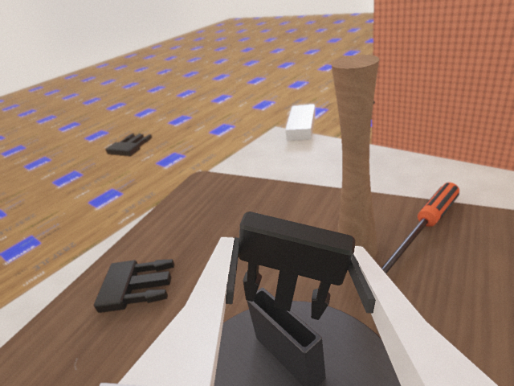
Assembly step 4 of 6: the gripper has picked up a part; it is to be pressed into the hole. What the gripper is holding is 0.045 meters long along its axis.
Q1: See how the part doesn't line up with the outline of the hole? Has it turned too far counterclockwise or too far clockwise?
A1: counterclockwise
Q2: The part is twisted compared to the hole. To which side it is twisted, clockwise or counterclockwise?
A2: Counterclockwise
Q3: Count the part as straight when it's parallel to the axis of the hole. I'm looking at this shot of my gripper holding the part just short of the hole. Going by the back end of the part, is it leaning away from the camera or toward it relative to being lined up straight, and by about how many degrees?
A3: Toward the camera, 10°
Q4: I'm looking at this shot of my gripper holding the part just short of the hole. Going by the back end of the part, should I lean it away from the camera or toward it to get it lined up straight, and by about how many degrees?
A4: Away from the camera, 10°
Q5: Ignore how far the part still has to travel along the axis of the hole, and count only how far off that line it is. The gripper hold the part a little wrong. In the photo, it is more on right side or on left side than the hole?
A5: Right side
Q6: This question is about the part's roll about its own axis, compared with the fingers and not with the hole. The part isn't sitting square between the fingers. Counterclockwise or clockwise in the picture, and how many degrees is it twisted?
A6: Clockwise, 13°
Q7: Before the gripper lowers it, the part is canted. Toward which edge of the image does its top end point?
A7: Right
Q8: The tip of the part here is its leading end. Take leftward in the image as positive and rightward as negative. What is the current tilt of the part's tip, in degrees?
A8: 11°
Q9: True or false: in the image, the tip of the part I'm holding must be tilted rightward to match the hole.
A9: True
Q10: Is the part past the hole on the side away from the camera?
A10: No
